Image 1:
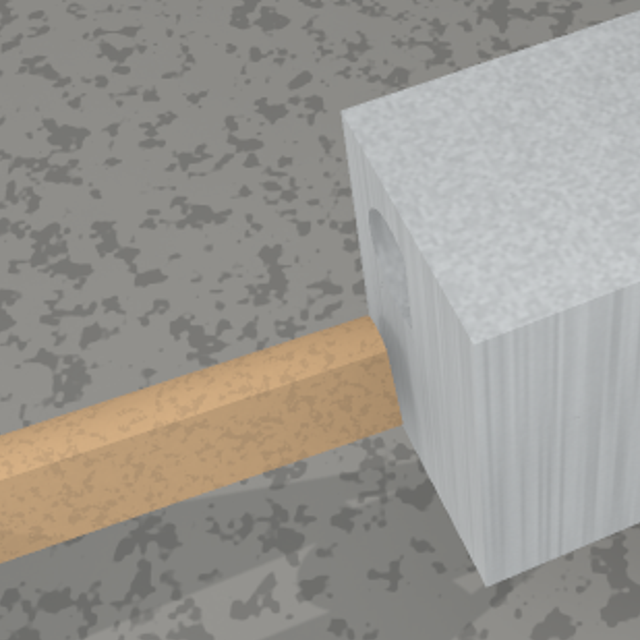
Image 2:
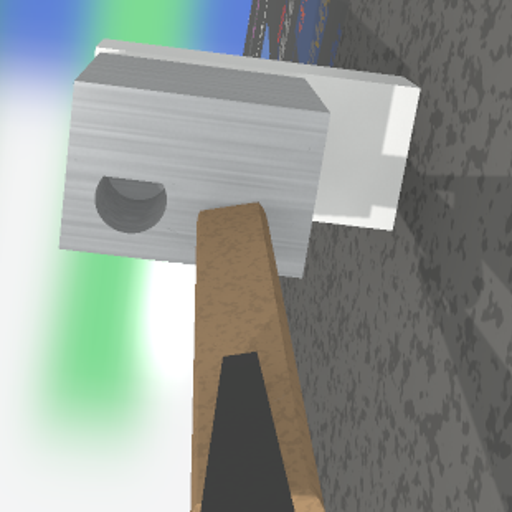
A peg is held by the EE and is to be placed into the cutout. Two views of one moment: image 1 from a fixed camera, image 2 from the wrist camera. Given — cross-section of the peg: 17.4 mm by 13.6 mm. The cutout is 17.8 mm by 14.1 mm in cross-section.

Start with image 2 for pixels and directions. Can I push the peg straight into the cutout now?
Not yet. Swing the peg's back end 3° toward the camera, pivoting on its tip. Twist it 17° clockwise, as seen from its back end. Shift the peg 25.2 mm left and 3.7 mm toward the camera. Then slide it straight in.

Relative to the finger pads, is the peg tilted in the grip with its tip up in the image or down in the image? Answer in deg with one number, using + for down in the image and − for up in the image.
-3
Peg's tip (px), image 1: (385,370)
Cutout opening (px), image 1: (393,269)
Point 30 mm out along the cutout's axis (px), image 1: (184,345)
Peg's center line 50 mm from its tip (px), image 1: (57,480)
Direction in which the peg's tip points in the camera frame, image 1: [0.92, -0.32, 0.21]
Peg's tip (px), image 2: (232,224)
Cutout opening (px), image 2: (130,199)
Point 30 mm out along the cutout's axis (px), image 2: (117,247)
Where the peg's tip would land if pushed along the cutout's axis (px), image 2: (231,221)
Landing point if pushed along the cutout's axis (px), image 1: (399,364)

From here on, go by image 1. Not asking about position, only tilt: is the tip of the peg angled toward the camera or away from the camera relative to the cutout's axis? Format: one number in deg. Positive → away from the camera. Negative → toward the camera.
-2

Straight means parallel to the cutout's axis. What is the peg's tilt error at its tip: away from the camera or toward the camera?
The tip is off by 2° toward the camera.

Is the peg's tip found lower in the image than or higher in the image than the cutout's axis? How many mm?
Lower, 13.1 mm

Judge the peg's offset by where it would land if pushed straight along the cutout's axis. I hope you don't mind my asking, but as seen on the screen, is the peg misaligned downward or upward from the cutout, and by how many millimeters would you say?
Downward, 13.1 mm
